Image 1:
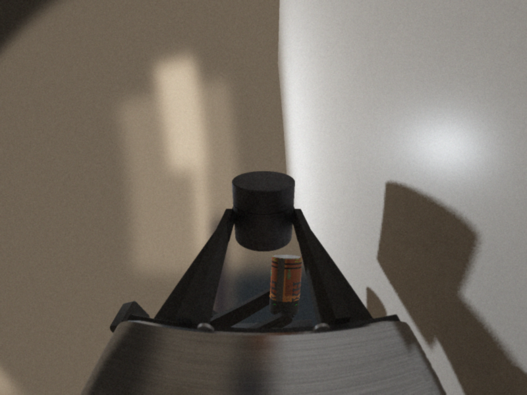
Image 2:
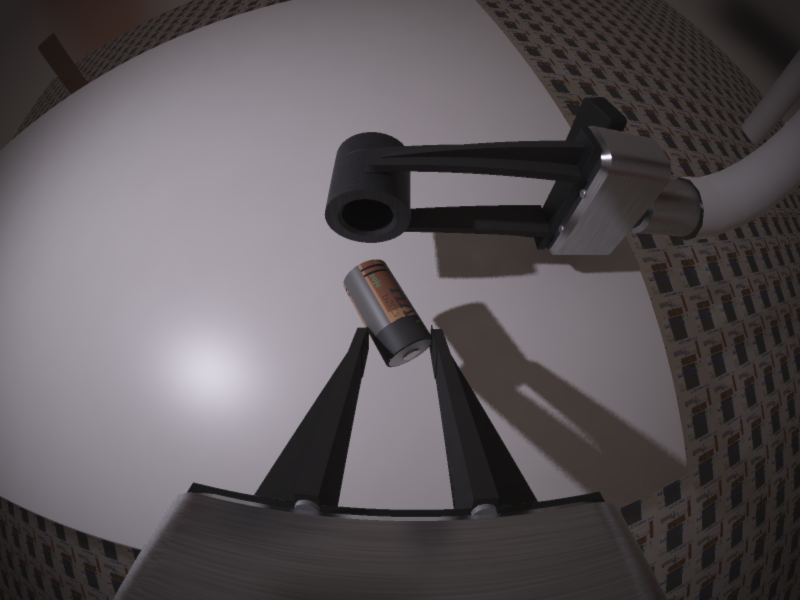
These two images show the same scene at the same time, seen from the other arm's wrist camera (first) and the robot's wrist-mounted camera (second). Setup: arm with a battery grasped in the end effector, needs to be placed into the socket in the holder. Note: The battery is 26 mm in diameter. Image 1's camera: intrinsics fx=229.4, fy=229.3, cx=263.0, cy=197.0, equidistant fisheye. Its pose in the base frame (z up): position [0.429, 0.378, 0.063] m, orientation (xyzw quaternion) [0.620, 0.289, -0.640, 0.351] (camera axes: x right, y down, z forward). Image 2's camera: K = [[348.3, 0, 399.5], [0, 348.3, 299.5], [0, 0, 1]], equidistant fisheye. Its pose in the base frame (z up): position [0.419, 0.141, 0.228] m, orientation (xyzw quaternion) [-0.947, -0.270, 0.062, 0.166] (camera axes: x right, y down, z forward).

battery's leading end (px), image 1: (287, 256)
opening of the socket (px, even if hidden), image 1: (263, 234)
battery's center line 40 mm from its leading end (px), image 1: (284, 300)
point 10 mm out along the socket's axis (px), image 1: (263, 245)
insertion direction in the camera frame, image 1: [0.00, -0.92, -0.39]
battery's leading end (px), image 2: (365, 275)
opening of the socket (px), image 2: (367, 218)
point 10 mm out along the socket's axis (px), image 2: (365, 234)
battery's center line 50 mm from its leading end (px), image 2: (410, 353)
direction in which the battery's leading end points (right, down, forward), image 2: [-0.48, -0.78, 0.41]
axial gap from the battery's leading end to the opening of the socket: 22.8 mm
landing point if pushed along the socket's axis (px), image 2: (367, 240)
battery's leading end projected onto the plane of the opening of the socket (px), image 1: (288, 234)
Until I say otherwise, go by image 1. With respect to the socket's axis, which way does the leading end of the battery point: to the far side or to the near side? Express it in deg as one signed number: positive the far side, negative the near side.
30
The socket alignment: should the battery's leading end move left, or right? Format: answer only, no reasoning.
left
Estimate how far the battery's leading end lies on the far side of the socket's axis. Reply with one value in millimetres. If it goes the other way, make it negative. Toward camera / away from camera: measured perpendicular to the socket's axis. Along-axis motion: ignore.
2.4
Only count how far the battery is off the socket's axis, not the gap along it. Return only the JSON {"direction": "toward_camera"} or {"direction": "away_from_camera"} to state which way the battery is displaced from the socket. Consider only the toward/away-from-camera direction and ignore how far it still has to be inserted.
{"direction": "away_from_camera"}
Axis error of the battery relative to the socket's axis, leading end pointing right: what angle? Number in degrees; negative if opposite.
1
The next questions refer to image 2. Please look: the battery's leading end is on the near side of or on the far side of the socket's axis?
far side
